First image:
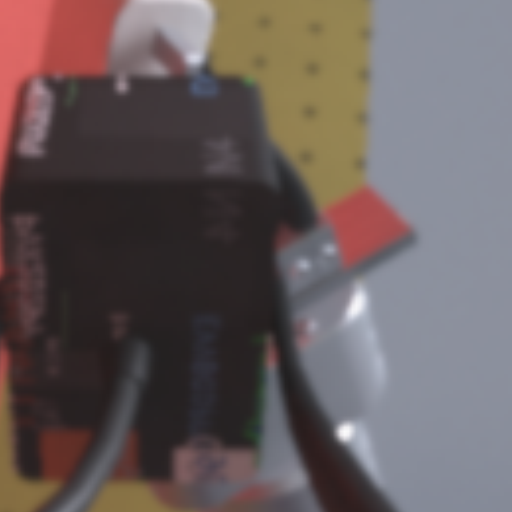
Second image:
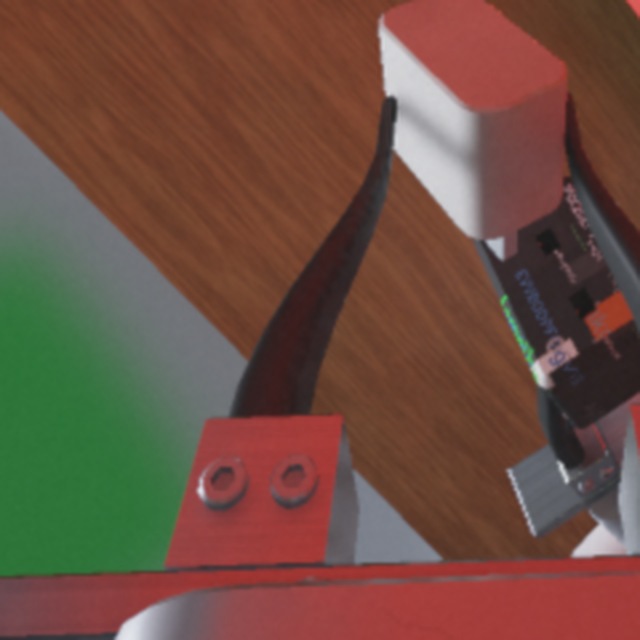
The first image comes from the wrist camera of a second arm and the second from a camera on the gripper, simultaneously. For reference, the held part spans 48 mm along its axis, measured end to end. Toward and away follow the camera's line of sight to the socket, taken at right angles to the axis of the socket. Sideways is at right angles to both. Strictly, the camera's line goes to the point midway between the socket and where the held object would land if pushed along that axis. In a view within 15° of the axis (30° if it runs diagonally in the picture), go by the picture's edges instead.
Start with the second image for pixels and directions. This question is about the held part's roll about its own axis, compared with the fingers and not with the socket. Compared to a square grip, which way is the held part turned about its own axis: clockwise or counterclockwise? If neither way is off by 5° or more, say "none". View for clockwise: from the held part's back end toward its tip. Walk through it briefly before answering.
Across its tip, its midline runs from (467, 220) to (481, 213)
Square in the fingers, that would run from (465, 217) to (483, 216)
So it's rolled about 32° counterclockwise
Answer: counterclockwise
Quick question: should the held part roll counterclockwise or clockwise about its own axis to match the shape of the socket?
clockwise
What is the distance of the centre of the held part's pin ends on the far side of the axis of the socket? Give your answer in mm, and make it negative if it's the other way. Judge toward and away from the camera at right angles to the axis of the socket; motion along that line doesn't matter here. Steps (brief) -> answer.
Tip at (474, 216), socket at (564, 271)
Gap along the axis ≈ 52.3 mm
Pushed straight in, it lands at (550, 321)
Its miss has a component of 31.1 px closer to the camera
Scale that way ≈ 3.32 px/mm
Offset = 31.1 / 3.32 = 9.4 mm
Answer: -9.4
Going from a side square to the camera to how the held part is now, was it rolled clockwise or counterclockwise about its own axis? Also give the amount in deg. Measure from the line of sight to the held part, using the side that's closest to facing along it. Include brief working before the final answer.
Across its tip, its midline runs from (467, 220) to (481, 213)
Square to the camera, that would run from (465, 217) to (483, 216)
So it's rolled about 31° counterclockwise
Answer: counterclockwise, 31°
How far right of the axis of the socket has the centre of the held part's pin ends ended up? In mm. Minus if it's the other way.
-10.8
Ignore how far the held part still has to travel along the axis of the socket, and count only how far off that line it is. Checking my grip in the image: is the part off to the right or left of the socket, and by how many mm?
Left, 10.8 mm
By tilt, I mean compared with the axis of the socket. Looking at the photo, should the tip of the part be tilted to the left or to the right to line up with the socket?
To the right.
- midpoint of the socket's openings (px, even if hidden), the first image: (127, 229)
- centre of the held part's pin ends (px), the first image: (179, 120)
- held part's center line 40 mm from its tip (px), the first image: (106, 35)
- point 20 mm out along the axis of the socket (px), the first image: (129, 162)
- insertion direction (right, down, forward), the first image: [0.01, 0.48, -0.88]
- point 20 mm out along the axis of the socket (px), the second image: (540, 233)
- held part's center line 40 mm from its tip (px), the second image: (469, 75)
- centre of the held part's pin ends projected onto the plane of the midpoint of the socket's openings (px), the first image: (187, 280)
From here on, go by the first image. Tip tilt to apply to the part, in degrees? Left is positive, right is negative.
+23°
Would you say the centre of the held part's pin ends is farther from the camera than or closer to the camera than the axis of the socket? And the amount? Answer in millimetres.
farther, 10.6 mm
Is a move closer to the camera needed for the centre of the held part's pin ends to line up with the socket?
yes
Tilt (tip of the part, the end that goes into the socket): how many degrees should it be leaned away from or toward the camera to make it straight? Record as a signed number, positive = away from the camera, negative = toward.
-2°
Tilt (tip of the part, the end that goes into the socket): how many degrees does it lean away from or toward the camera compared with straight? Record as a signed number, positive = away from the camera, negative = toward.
2°
